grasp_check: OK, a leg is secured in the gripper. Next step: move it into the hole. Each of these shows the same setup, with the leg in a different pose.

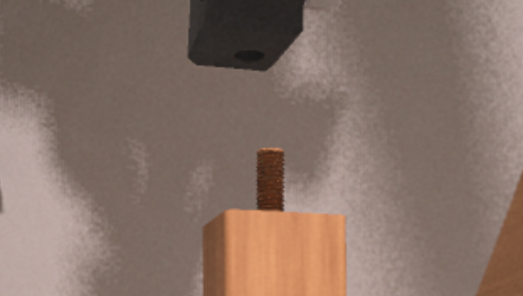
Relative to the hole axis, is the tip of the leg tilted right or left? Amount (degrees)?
0.0°
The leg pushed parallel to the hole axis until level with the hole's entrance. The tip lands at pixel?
(271, 56)

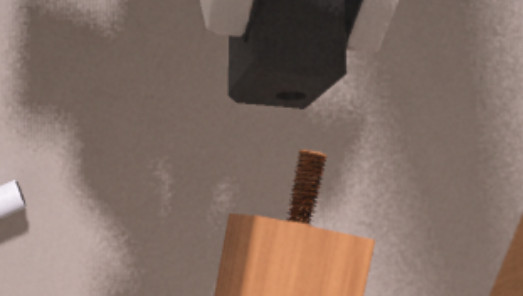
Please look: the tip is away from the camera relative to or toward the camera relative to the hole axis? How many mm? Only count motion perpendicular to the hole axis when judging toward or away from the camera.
toward, 9 mm
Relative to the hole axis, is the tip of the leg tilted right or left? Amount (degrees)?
right, 11.5°
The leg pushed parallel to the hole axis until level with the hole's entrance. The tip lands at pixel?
(312, 82)

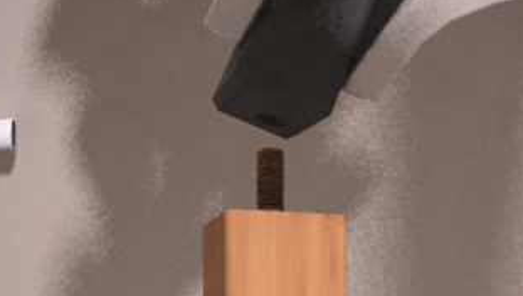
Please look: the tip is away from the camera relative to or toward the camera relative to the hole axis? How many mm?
away, 4 mm
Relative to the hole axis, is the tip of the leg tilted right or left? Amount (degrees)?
left, 19.7°
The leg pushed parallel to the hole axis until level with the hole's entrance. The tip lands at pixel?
(278, 130)

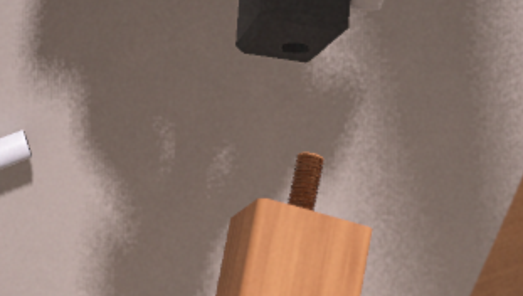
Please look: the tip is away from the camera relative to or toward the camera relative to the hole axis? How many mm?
toward, 6 mm
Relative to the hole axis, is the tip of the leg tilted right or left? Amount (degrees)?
right, 8.6°
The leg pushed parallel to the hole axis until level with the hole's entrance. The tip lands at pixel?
(314, 38)

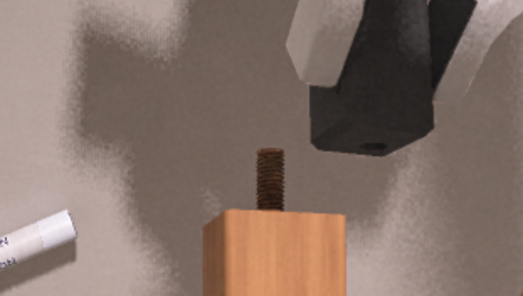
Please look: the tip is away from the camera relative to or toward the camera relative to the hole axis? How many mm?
toward, 8 mm
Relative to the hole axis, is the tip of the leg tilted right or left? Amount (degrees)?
0.0°
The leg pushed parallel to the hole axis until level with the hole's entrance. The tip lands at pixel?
(270, 137)

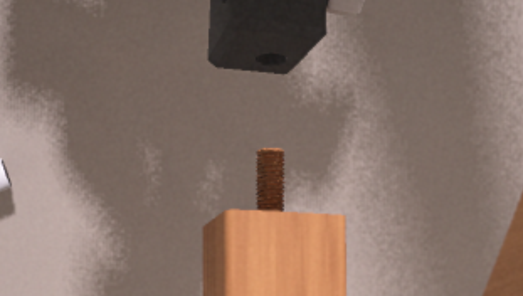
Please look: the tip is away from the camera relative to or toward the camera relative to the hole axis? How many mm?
0 mm
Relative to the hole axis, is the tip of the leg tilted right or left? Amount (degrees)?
0.0°
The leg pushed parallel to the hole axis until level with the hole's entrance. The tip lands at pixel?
(270, 59)
